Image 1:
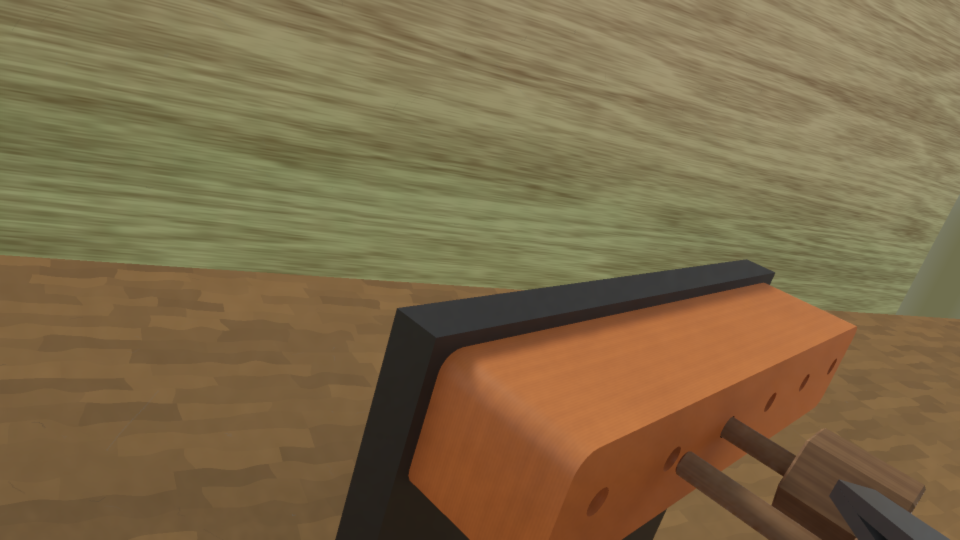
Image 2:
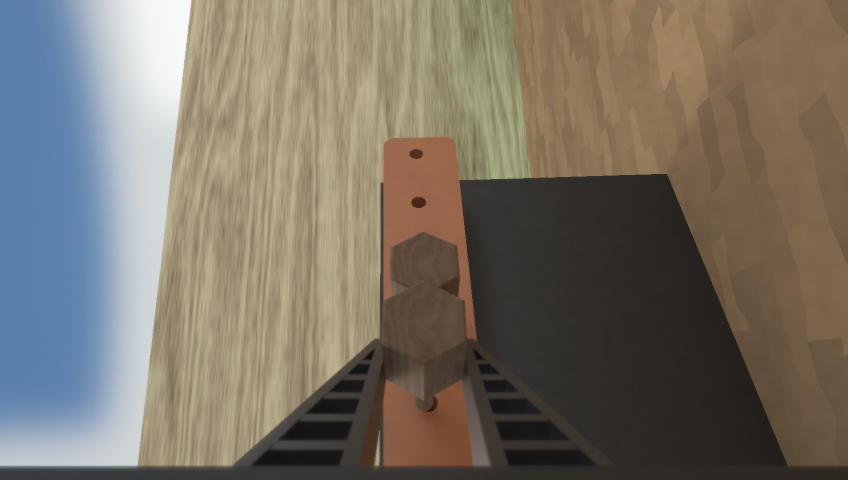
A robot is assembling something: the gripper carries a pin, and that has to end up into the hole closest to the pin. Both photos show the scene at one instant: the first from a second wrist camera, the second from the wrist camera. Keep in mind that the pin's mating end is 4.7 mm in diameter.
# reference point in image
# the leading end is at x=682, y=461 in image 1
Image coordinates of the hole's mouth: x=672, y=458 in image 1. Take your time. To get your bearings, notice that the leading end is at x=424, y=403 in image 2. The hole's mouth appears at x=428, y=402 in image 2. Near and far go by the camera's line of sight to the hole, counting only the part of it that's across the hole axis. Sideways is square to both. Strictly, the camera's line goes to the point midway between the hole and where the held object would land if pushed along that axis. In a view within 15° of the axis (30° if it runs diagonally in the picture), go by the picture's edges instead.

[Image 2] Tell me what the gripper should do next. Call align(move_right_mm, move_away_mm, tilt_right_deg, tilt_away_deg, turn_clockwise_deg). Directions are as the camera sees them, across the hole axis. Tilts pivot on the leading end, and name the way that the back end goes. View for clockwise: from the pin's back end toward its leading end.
align(1.1, 1.0, 0, 0, 0)
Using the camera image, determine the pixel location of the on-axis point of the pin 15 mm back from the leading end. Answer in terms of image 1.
x=763, y=518
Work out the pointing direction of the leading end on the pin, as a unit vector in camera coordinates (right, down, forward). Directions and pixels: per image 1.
[-0.69, -0.42, 0.59]
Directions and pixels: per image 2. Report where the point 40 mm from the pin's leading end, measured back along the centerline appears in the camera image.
x=423, y=332
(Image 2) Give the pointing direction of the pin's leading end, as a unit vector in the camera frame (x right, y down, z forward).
[0.00, 0.60, 0.80]
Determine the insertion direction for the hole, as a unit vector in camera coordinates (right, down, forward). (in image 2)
[0.00, 0.60, 0.80]
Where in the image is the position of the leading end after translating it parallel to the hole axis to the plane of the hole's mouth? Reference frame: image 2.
x=424, y=406
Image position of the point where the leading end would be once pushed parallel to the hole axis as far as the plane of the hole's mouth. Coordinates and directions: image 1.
x=672, y=454
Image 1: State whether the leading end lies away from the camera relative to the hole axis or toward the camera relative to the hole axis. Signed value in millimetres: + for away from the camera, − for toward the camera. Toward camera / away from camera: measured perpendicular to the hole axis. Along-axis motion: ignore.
-1.4
